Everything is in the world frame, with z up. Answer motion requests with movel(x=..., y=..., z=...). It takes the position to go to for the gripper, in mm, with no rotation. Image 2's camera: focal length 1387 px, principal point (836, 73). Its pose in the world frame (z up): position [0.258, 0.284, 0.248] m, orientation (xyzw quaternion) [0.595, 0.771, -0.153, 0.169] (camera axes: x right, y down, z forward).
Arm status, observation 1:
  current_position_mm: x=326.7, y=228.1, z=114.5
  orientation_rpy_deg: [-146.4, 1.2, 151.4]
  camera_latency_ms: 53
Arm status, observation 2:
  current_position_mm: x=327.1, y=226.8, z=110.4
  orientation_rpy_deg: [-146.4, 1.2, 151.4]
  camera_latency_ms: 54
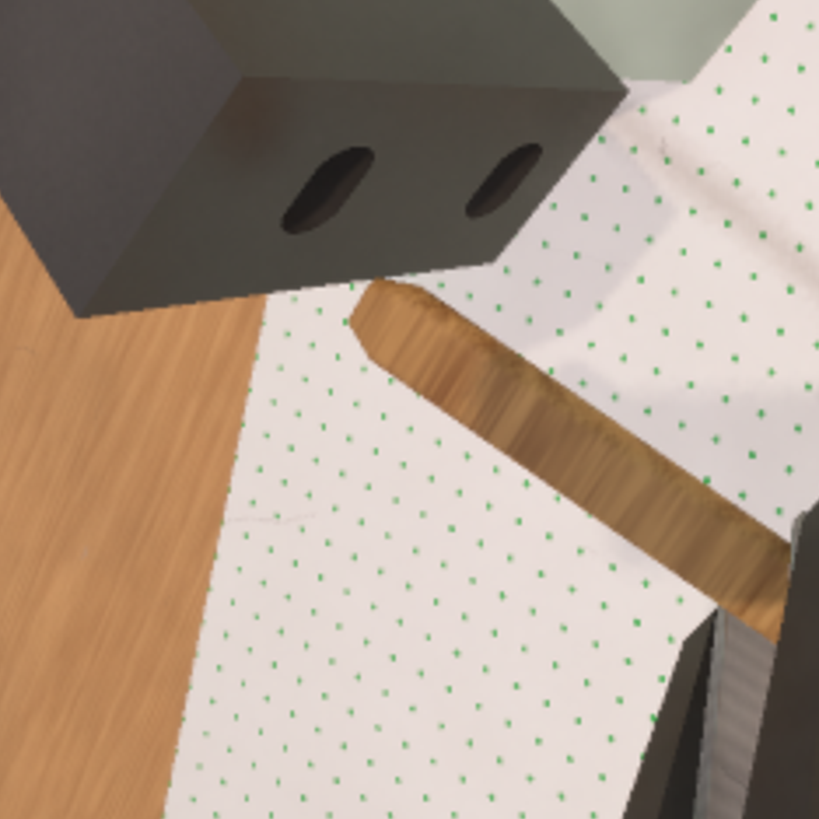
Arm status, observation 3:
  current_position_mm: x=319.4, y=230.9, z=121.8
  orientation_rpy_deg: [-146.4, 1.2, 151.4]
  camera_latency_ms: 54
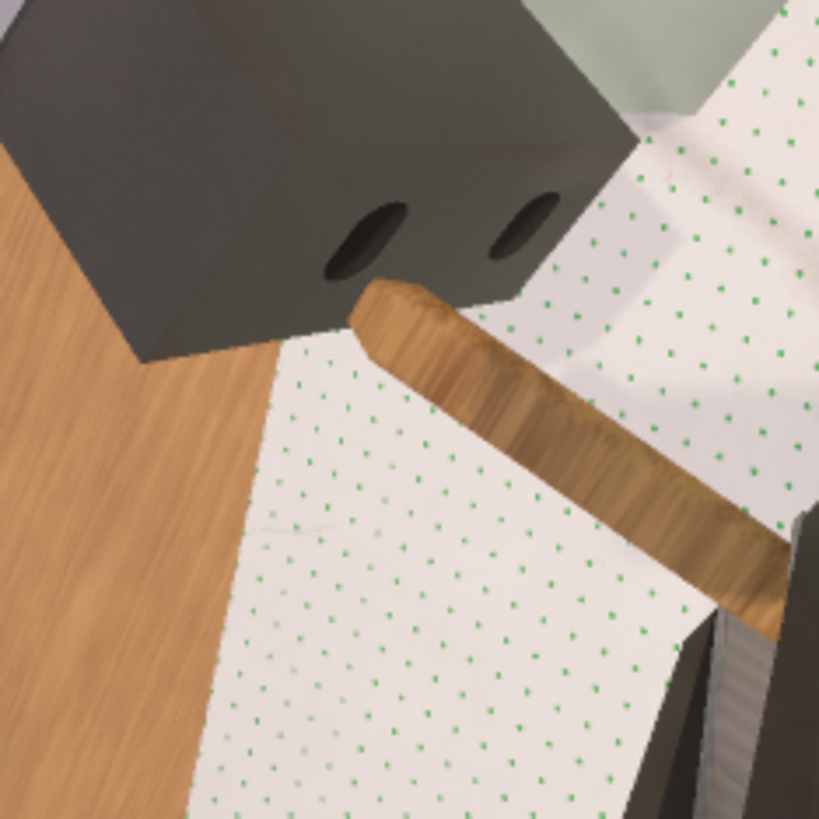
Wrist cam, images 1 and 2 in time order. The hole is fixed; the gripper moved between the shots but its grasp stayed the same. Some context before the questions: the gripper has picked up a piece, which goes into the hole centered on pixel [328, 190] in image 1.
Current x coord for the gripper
319.4
